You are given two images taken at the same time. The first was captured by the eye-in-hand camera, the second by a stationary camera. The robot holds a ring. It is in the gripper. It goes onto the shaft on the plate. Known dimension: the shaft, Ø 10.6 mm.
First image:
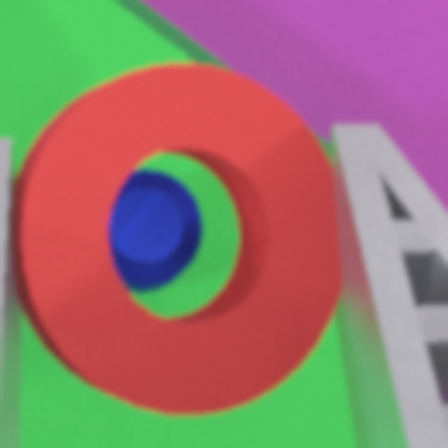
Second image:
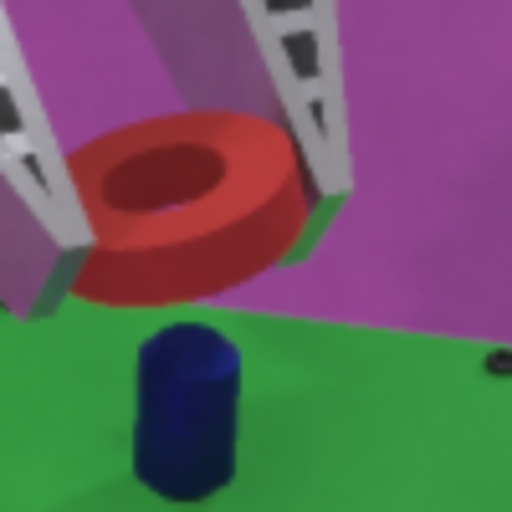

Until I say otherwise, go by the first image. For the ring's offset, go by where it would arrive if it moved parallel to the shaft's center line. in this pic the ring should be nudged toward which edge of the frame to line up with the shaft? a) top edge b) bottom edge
a
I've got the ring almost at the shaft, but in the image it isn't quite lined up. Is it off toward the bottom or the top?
bottom
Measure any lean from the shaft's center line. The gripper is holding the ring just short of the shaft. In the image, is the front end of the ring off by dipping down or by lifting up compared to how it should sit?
up
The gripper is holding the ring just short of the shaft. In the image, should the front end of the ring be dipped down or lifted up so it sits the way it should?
down
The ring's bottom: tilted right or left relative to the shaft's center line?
left
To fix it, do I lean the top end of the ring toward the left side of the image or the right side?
Left side
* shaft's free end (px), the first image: x=146, y=224
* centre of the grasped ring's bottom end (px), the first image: x=163, y=234
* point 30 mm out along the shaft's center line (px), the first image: x=161, y=184
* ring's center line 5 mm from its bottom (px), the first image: x=182, y=233
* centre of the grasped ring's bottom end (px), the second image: x=178, y=237
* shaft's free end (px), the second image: x=190, y=337
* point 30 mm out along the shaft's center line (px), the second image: x=203, y=69
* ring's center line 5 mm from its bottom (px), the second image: x=167, y=194
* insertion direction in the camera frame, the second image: [-0.04, 0.90, 0.44]
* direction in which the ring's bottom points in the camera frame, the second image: [0.22, 0.86, 0.47]
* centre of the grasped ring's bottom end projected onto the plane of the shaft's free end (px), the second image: x=173, y=332
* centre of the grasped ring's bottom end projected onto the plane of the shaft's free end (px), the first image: x=157, y=244
